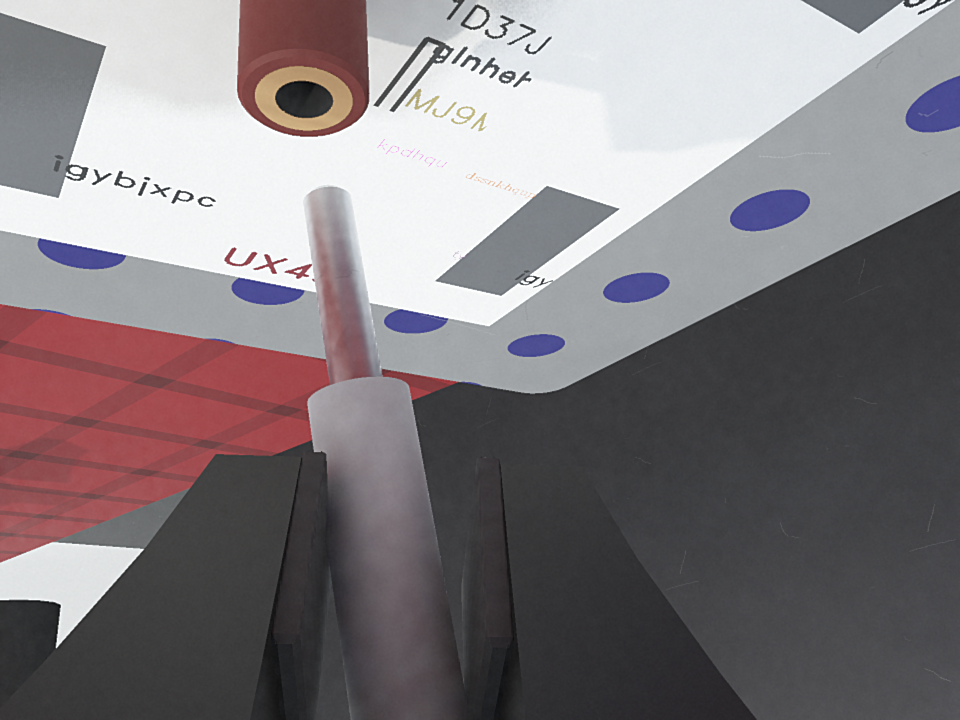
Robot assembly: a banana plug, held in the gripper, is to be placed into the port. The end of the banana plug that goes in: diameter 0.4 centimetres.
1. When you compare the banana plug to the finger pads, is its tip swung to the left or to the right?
Left
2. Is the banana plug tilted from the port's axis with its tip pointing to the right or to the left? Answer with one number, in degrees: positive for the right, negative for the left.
-7
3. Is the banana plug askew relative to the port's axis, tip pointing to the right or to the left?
Left
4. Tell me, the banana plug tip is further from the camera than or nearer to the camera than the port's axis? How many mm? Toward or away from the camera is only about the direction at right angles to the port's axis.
Further, 4.0 mm
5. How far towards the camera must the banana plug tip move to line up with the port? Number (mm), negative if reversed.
4.0
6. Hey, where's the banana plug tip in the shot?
[326, 194]
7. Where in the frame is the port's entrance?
[304, 99]
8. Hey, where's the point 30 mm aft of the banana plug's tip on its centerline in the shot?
[384, 555]
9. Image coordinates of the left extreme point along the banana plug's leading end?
[309, 195]
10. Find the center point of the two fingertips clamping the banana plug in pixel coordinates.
[399, 521]
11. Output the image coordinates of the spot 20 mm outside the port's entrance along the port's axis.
[304, 324]
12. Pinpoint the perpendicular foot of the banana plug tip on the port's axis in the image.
[304, 165]
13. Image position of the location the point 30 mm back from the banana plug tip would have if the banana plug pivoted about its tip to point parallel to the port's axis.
[331, 561]
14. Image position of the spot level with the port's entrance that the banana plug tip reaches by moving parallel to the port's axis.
[325, 131]
